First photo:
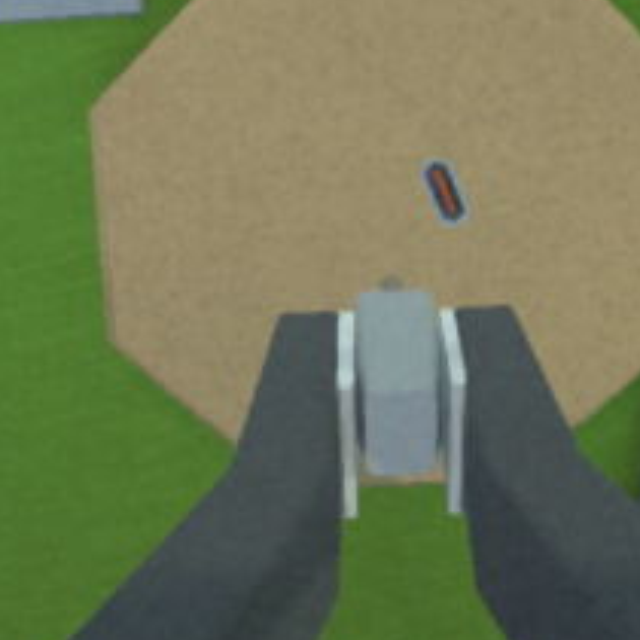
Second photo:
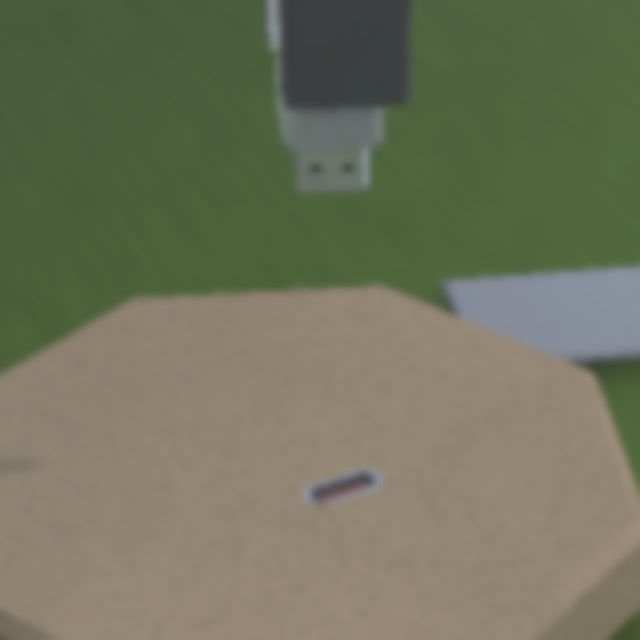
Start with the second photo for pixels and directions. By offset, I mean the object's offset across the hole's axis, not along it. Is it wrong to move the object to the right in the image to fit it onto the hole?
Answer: No
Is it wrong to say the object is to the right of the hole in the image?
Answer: Yes
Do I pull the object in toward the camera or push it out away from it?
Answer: Pull it in toward the camera, 8 mm.
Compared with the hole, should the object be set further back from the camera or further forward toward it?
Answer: Further forward
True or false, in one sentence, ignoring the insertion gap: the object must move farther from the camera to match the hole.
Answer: False, it must not move farther from the camera.
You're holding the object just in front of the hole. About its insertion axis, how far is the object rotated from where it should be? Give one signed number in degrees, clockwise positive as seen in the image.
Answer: +21°
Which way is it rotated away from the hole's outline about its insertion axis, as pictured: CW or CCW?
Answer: CW
